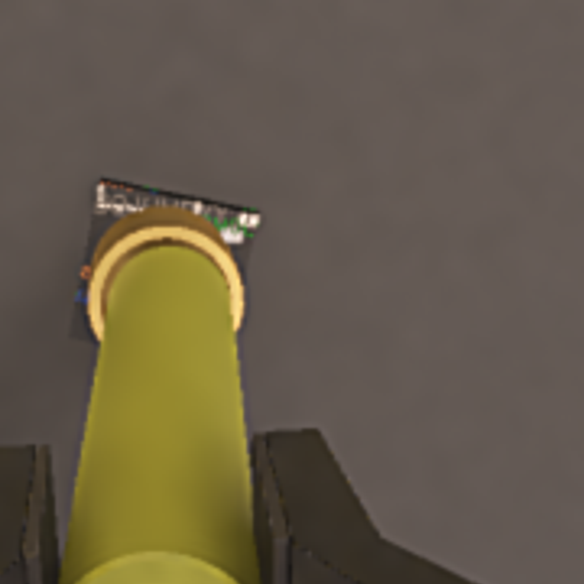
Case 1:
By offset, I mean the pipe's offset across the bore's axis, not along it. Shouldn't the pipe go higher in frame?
No

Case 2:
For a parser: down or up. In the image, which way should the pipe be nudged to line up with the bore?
down

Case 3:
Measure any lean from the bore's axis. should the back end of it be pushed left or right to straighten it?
right
